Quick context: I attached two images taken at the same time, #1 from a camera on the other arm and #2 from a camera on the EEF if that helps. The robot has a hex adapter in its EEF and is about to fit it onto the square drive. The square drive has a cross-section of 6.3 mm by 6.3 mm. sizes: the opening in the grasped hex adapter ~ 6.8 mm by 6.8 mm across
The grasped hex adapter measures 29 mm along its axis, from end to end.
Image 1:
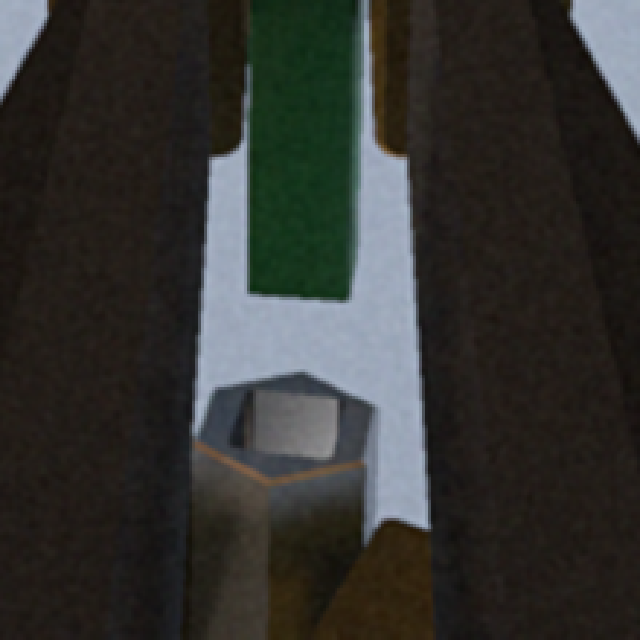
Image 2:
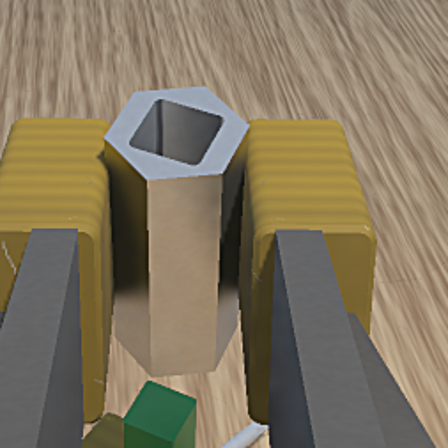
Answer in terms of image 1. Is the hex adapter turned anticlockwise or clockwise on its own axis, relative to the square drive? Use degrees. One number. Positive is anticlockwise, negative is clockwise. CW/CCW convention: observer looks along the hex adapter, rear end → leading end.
3

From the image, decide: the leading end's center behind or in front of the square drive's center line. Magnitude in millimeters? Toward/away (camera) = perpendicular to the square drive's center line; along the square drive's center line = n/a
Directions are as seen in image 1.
Behind, 2.0 mm

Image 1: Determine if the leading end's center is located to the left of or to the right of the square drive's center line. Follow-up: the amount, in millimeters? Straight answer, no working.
Left, 0.9 mm
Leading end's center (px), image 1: [287, 423]
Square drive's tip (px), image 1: [303, 271]
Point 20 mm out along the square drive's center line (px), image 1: [299, 541]
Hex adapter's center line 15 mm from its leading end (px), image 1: [283, 615]
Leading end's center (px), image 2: [176, 333]
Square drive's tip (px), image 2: [160, 410]
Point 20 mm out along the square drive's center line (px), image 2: [158, 294]
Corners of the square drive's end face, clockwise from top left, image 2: [147, 379], [198, 399], [173, 442], [121, 421]
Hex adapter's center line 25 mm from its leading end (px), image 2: [177, 164]
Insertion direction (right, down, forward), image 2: [0.00, 0.68, 0.74]
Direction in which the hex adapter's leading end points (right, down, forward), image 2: [0.00, 0.67, 0.74]
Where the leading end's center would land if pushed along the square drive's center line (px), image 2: [176, 401]
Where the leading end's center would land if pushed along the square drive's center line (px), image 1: [289, 255]
